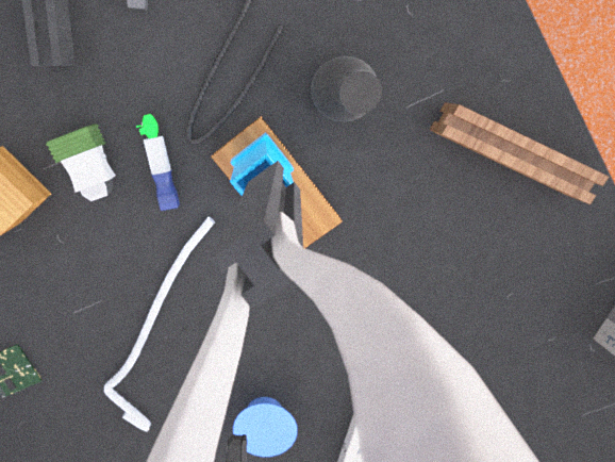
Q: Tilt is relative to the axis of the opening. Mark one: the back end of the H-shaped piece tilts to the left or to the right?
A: left

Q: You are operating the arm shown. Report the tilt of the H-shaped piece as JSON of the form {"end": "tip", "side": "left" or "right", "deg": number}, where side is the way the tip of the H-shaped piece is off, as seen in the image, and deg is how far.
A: {"end": "tip", "side": "right", "deg": 5}

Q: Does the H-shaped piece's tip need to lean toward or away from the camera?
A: It needs to lean toward the camera.

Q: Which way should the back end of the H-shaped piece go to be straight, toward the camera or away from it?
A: Away from the camera, by 2°.

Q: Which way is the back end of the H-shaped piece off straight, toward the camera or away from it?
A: Toward the camera, by 2°.

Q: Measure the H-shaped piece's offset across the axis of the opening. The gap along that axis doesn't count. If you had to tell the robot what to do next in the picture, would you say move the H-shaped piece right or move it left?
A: I'd say move it left.

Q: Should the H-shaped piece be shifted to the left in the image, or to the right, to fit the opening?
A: It should be shifted to the left.

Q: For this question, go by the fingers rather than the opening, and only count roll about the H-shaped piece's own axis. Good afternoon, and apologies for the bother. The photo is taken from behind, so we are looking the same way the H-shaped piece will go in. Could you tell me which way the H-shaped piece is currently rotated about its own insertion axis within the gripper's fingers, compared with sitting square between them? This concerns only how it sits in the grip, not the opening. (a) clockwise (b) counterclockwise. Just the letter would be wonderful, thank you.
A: a
